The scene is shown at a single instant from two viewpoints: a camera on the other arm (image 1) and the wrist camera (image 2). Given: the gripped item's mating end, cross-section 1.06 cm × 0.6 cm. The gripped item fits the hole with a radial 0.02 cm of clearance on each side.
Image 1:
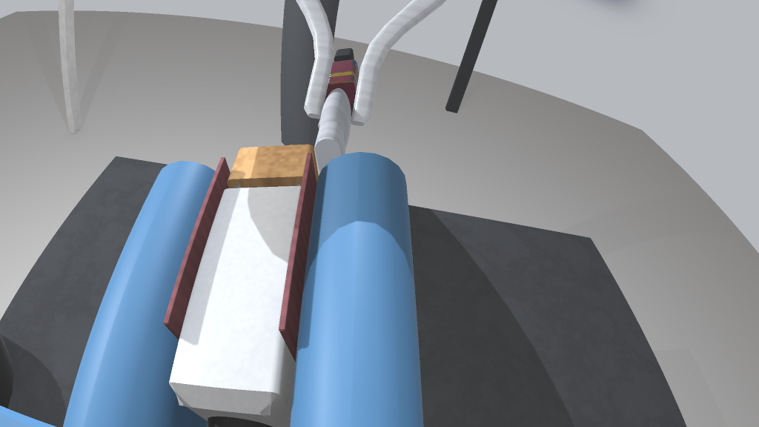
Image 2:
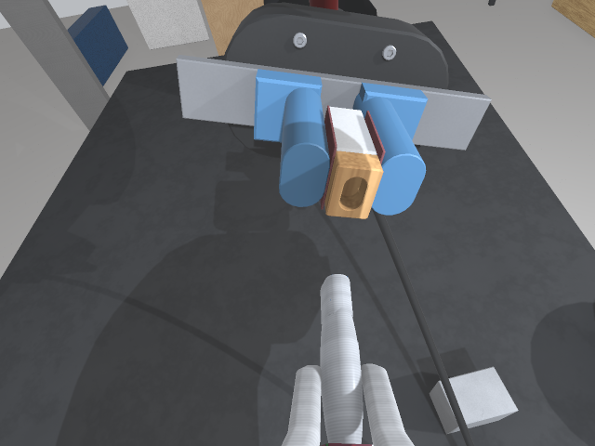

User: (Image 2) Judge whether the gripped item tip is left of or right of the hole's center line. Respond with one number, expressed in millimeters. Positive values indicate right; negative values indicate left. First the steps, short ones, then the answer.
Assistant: Leading end at [334, 284], hole at [353, 194]
Gap along the axis ≈ 21.7 mm
Pushed straight in, it lands at [328, 226]
Its miss has a component of 29.9 px left
Scale that way ≈ 3.5 px/mm
Offset = 29.9 / 3.5 = 8.5 mm
=> -8.5

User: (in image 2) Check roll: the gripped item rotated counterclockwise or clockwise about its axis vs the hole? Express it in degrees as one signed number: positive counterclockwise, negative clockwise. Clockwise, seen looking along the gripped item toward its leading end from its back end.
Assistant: -4

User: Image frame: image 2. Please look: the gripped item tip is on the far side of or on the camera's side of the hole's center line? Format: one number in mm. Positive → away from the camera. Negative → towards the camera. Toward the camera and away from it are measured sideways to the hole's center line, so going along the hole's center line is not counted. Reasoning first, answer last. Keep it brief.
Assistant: Image 2: leading end at [334, 284], hole at [353, 194]
Image 1: leading end at [329, 158], hole at [284, 183]
Let g be the gap along the axis, d the offset away from image 2's camera, and s the offset to the right in image 2
s ≈ -8.5 mm
In image 2 it looks 20.8 mm out along the axis: 0.61 g + 0.79 d + 0.06 s = 20.8
In image 1 it looks 7.9 mm out along the axis: 0.7 g - 0.71 d - 0.01 s = 7.9
Solving: g = 21.6 mm, d = 10.3 mm
=> 10.3

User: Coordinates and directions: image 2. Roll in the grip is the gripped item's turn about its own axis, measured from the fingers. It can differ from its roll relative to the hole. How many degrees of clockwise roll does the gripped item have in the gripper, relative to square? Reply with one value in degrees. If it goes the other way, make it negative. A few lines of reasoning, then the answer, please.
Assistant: Across its leading end, its midline runs from [323, 282] to [345, 285]
Square in the fingers, that would run from [323, 284] to [345, 283]
So it's rolled about 17° clockwise
=> 17

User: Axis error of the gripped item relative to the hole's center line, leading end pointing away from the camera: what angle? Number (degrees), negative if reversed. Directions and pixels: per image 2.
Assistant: -10

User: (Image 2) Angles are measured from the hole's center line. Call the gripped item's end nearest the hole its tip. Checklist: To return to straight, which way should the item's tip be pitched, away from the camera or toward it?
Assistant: The tip should be pitched 10° away from the camera.

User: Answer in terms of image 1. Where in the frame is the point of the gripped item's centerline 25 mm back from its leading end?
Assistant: [337, 114]

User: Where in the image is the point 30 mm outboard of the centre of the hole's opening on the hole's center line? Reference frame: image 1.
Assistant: [306, 93]

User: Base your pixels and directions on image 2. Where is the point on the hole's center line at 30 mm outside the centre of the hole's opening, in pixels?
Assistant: [372, 279]

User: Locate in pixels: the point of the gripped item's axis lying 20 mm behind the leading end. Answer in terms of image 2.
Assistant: [339, 366]

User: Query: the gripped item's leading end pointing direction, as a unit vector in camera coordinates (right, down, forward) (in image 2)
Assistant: [0.01, -0.79, 0.61]

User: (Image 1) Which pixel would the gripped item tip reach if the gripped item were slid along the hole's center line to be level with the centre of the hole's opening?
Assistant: [320, 230]

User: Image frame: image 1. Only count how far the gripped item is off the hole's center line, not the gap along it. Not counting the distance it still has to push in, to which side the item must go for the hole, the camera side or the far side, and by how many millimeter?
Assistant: To the camera side, 10.8 mm.

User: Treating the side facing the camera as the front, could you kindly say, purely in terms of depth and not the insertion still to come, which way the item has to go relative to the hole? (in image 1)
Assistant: Toward the front

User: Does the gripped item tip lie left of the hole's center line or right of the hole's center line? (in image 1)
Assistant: right

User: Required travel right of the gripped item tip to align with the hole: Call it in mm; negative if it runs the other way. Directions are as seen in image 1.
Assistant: -7.9
